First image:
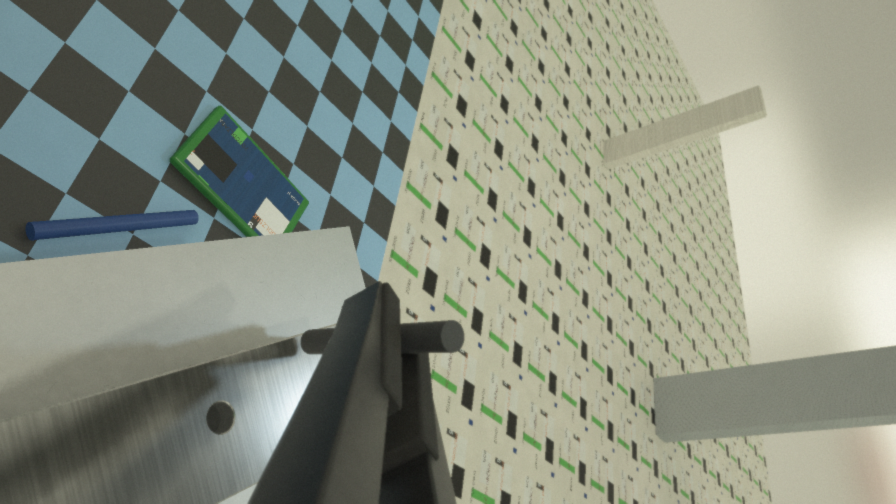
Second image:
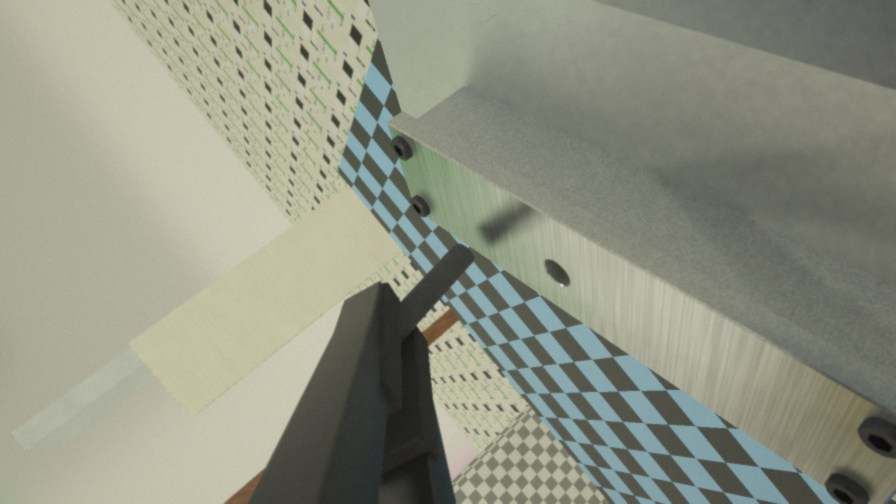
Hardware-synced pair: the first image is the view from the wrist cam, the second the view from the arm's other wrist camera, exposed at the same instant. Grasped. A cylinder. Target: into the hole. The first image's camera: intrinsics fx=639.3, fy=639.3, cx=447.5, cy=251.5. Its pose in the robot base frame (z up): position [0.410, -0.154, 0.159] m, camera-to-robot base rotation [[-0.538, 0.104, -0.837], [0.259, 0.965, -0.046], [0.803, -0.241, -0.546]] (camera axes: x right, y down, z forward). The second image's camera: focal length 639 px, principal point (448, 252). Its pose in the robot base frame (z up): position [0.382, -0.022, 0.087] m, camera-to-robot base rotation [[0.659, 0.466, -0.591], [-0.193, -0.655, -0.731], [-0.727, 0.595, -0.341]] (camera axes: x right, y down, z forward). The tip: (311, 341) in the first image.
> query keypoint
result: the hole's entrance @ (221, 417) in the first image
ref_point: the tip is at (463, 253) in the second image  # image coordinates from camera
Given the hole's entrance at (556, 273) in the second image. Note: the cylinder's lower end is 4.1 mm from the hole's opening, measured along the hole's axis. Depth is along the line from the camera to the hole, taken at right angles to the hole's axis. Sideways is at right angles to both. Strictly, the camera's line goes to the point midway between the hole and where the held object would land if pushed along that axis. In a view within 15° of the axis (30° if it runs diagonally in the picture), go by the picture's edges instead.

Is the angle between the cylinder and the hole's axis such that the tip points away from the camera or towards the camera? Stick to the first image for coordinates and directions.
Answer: away
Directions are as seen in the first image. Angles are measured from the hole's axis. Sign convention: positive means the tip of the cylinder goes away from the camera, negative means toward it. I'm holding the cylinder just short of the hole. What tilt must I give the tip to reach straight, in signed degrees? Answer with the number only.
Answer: -12
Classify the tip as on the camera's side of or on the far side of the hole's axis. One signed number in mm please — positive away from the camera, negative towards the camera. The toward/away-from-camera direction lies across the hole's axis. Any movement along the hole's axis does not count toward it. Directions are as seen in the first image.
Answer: 29.1
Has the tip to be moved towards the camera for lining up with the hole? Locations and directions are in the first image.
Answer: yes
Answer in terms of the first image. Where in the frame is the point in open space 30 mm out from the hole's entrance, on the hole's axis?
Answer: (305, 403)
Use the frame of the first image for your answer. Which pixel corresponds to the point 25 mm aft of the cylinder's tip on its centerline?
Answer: (364, 339)
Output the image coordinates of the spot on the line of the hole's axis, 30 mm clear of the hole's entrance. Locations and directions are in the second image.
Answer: (462, 358)
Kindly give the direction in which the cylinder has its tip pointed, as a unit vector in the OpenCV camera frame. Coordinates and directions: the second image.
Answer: [0.58, -0.62, 0.53]
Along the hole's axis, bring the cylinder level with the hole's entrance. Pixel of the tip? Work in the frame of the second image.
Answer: (474, 244)
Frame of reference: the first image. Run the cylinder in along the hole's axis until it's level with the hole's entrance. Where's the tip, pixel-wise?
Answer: (301, 344)
